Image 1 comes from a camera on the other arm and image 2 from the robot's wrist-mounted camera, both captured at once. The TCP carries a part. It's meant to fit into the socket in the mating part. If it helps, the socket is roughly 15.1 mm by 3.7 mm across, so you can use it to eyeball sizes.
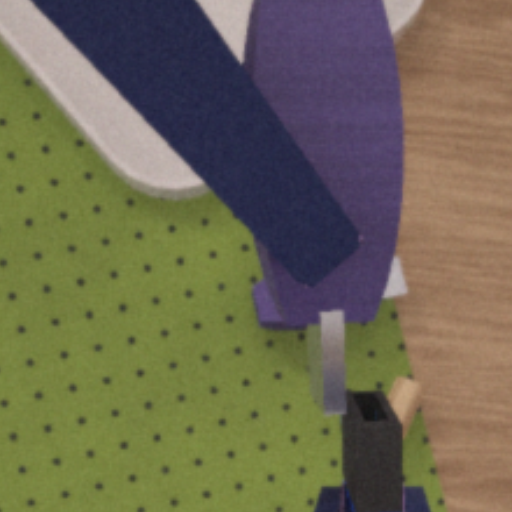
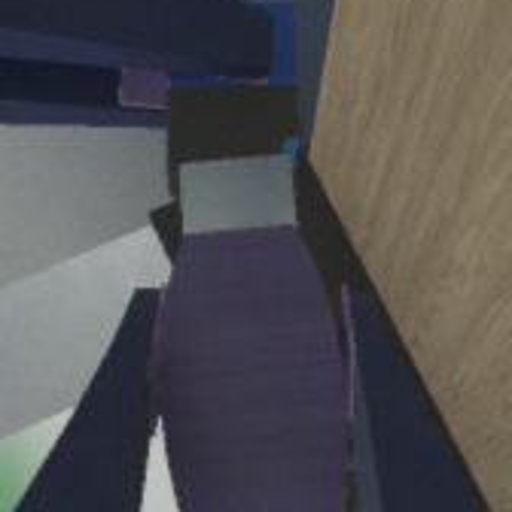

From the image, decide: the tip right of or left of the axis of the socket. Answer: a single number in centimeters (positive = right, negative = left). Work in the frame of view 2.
0.0
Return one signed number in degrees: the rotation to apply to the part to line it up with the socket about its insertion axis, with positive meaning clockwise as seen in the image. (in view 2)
4
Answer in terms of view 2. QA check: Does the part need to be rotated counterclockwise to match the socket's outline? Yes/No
No
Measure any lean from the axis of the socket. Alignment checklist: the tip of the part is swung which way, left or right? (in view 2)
left
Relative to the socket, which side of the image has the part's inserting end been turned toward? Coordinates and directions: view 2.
Left
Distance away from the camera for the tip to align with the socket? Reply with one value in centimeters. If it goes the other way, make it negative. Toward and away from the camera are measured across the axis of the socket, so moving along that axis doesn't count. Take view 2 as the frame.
0.7
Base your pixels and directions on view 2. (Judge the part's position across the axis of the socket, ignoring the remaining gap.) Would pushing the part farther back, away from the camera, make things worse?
No
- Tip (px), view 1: [327, 403]
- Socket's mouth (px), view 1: [369, 406]
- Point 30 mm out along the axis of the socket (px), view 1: [367, 201]
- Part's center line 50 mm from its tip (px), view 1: [313, 39]
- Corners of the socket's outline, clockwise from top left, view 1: [352, 393], [374, 392], [389, 420], [364, 421]
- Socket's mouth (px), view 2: [234, 185]
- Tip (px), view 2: [235, 164]
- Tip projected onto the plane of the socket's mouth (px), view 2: [235, 160]
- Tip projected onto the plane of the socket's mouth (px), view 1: [327, 408]
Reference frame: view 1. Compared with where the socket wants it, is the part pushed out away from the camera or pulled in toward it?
Pulled in
